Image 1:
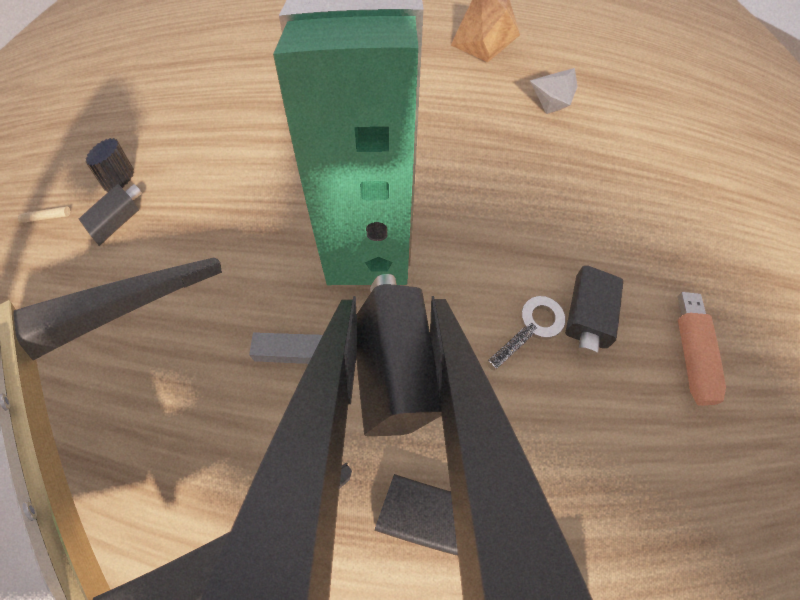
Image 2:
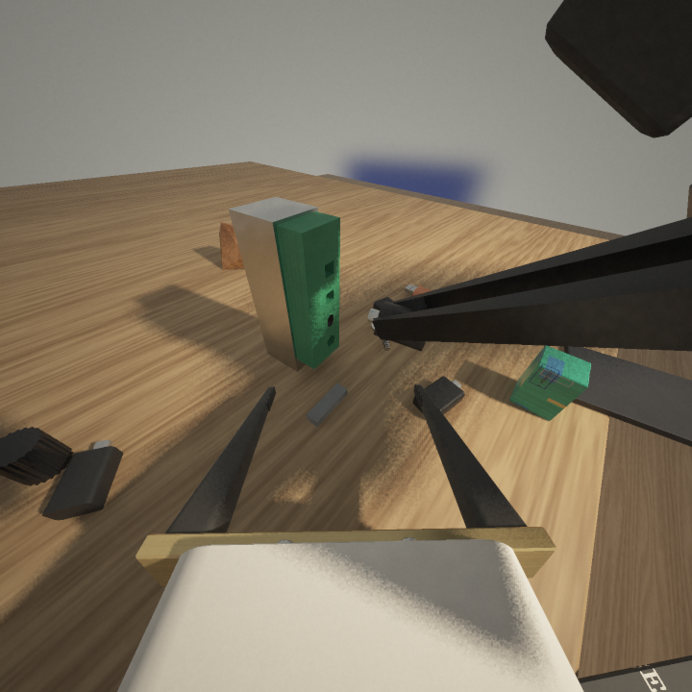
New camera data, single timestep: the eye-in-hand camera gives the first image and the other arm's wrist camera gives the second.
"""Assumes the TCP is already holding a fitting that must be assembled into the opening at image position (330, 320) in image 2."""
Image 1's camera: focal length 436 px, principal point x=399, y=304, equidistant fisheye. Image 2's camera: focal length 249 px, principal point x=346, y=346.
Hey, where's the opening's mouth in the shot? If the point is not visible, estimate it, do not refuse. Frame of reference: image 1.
x=376, y=231
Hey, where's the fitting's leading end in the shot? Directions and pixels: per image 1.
x=382, y=282
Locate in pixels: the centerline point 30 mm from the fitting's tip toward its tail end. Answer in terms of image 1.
x=398, y=400
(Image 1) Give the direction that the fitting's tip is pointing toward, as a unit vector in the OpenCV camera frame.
[-0.13, -0.87, 0.47]
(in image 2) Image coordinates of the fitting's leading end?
x=369, y=314
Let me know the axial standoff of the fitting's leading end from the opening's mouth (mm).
28 mm
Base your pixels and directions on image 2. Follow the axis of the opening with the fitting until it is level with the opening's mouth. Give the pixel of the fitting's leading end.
x=332, y=299
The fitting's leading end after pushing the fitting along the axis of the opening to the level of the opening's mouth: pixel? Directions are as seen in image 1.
x=383, y=197
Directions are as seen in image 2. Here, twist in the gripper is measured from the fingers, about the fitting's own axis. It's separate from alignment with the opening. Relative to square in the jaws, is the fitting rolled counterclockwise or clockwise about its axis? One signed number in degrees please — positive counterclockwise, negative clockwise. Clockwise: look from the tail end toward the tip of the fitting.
-23
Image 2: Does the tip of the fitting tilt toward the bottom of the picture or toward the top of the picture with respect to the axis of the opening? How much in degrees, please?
down, 5°
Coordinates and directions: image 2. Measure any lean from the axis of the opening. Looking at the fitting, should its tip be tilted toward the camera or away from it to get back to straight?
away
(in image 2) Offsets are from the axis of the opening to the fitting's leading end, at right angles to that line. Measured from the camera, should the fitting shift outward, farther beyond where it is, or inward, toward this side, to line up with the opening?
Outward
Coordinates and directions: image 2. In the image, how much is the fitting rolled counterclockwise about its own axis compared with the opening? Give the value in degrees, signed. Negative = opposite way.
-23
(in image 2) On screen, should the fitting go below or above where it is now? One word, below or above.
below
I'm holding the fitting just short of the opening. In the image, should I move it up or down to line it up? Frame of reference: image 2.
down
